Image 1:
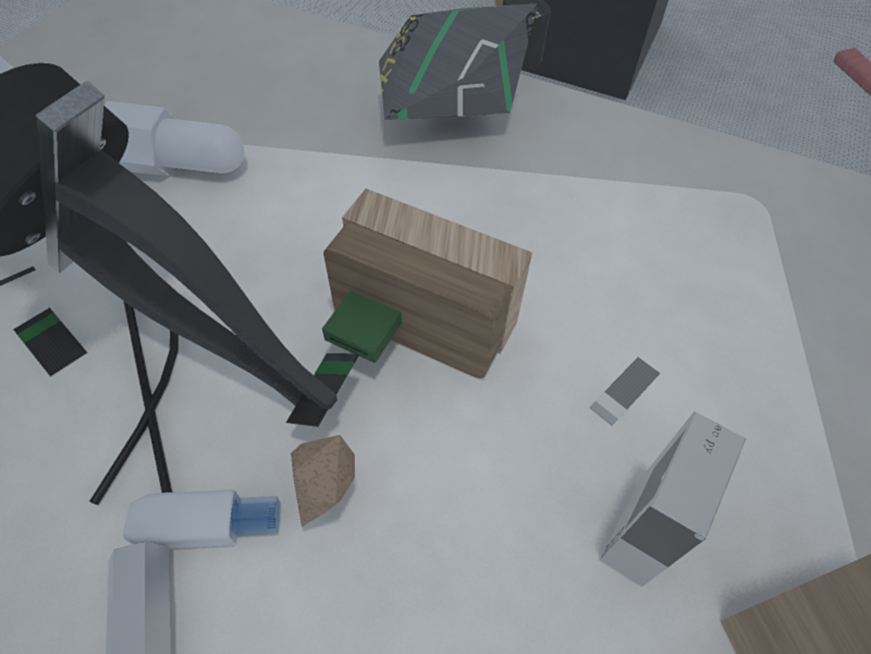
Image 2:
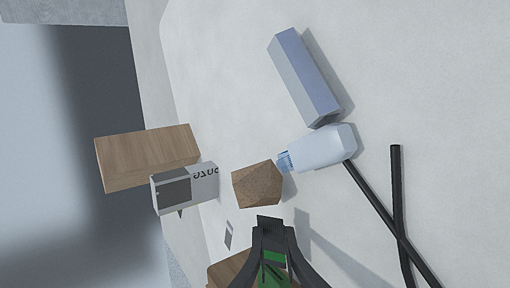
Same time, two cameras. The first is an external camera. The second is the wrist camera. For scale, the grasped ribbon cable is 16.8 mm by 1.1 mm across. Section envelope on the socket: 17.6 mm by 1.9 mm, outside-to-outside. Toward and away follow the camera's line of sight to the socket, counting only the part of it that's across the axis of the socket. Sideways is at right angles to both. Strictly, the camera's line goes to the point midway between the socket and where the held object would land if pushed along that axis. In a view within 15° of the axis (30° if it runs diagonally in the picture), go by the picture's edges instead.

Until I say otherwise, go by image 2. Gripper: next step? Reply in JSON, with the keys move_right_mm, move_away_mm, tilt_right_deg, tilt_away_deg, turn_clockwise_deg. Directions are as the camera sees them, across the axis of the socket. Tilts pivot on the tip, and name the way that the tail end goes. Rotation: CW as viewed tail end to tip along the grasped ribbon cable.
{"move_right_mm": -0.2, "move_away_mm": 0.1, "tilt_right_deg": 3, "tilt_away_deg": -4, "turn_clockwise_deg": 30}
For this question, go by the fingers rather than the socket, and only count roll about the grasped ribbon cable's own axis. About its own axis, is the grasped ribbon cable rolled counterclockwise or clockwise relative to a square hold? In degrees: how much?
Clockwise, 27°
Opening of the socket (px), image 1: (348, 346)
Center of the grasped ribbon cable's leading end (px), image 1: (342, 354)
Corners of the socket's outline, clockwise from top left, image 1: (328, 336), (367, 354), (367, 356), (329, 339)
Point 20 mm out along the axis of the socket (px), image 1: (320, 386)
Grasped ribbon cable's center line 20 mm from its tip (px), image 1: (318, 396)
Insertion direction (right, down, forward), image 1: [0.44, -0.73, 0.52]
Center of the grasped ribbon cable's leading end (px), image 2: (273, 265)
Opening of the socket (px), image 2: (273, 270)
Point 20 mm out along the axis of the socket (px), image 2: (272, 243)
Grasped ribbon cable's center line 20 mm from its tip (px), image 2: (271, 236)
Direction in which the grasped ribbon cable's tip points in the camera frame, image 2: [0.08, 0.97, 0.23]
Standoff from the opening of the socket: 3.9 mm
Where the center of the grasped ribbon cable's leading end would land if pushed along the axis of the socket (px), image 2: (273, 270)
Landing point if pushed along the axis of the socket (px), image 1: (347, 346)
